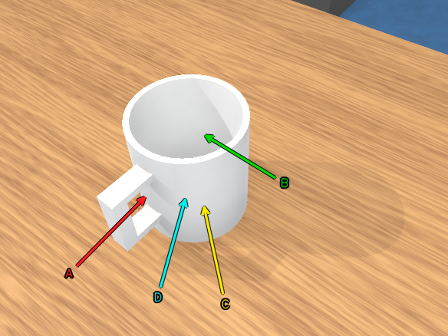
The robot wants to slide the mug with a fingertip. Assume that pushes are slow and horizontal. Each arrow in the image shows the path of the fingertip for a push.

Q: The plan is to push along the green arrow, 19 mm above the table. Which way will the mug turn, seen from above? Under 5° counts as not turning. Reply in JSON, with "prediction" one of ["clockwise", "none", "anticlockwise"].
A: {"prediction": "anticlockwise"}

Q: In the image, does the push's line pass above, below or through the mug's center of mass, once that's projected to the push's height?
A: Above it

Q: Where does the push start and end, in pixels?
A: From (274, 177) to (206, 135)
